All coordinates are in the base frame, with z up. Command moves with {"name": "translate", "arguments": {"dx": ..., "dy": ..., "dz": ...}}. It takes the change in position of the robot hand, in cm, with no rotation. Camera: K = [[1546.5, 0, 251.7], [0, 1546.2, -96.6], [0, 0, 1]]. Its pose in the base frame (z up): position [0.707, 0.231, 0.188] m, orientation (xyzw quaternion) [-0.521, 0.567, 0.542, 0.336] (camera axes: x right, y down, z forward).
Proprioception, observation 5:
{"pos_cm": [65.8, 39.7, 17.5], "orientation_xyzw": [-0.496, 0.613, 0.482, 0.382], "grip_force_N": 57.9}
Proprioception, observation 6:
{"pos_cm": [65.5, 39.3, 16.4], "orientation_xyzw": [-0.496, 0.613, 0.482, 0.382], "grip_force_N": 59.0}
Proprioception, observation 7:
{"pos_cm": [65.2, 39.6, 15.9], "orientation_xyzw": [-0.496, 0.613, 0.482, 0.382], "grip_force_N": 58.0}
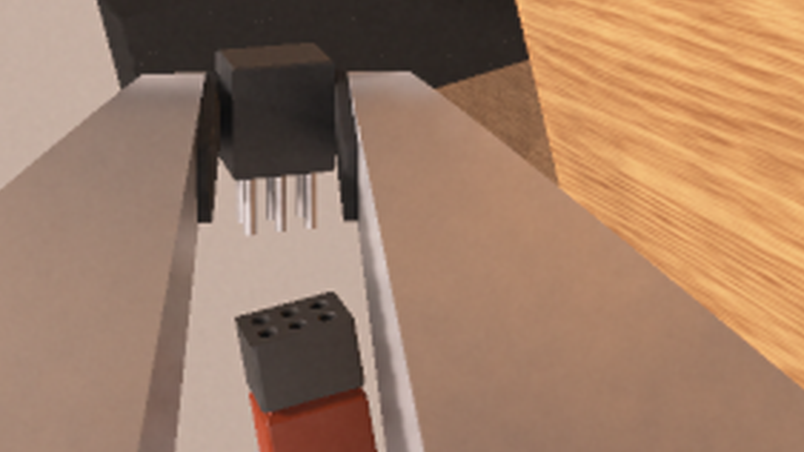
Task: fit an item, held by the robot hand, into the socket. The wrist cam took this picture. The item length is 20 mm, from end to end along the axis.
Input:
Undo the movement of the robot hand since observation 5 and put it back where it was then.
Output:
{"name": "translate", "arguments": {"dx": 0.6, "dy": 0.1, "dz": 1.6}}
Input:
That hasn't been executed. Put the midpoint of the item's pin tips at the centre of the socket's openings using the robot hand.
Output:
{"name": "translate", "arguments": {"dx": -1.1, "dy": 0.0, "dz": 0.1}}
